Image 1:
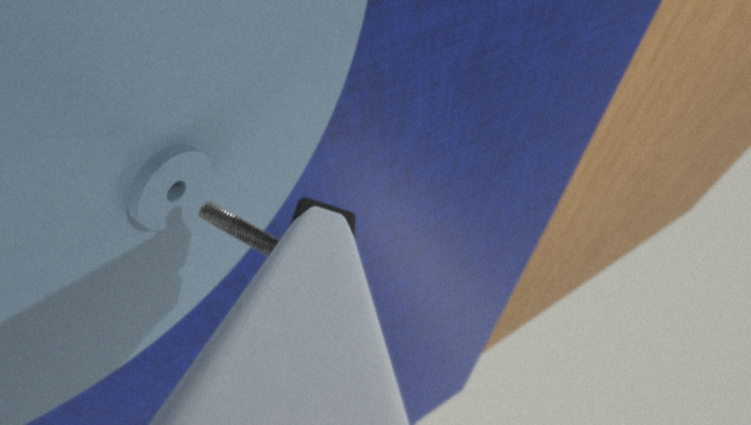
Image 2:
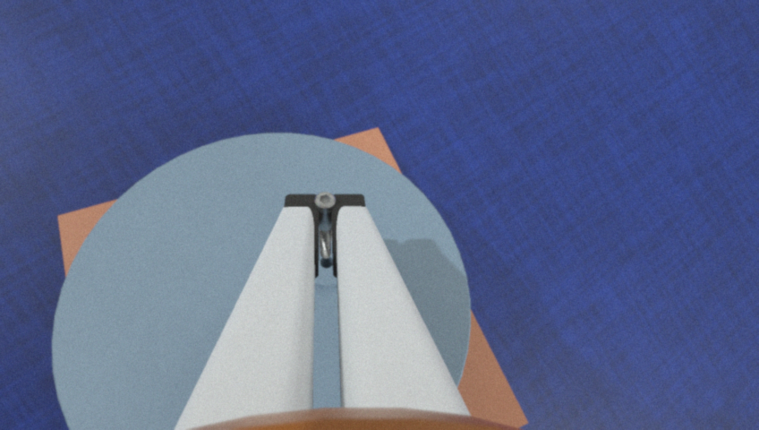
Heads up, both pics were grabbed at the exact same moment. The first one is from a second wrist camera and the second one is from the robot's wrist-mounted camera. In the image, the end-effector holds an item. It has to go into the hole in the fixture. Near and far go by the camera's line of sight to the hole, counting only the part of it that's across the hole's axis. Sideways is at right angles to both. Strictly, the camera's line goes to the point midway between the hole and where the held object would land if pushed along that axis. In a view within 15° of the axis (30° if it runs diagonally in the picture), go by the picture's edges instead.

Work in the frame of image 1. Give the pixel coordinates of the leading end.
[204, 209]
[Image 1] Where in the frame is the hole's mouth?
[177, 191]
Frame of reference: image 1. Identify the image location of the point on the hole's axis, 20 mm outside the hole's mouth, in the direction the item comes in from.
[283, 264]
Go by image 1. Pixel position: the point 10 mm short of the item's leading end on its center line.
[263, 242]
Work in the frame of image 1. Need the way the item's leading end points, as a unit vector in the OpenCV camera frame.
[-0.87, -0.47, 0.13]
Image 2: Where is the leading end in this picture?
[325, 253]
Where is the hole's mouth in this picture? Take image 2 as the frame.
[326, 261]
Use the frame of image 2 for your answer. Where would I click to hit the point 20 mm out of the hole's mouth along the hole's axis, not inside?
[325, 228]
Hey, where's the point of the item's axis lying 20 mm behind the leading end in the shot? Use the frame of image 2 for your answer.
[325, 207]
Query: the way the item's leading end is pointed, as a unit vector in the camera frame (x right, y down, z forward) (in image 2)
[-0.09, 0.59, 0.80]
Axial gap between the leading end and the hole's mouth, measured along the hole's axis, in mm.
5.4 mm
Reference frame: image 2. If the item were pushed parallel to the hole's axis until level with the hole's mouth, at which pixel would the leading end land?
[325, 261]
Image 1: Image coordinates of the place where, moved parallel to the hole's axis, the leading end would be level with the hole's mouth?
[177, 190]
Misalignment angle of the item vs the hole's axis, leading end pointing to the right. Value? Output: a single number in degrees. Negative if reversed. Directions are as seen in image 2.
0
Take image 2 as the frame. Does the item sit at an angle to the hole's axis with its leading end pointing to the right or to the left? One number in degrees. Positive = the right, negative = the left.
0
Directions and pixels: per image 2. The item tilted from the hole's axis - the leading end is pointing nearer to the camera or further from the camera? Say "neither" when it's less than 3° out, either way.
nearer
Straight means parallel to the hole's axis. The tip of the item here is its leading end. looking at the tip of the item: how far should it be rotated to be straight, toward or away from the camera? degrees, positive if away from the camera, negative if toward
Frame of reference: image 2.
+8°
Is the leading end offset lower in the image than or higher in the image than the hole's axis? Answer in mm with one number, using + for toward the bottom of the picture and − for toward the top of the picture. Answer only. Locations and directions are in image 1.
-0.1
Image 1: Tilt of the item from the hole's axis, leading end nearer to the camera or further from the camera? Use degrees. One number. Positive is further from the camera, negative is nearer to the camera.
-6
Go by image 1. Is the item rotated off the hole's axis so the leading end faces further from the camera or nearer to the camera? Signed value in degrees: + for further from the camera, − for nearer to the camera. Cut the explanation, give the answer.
-6
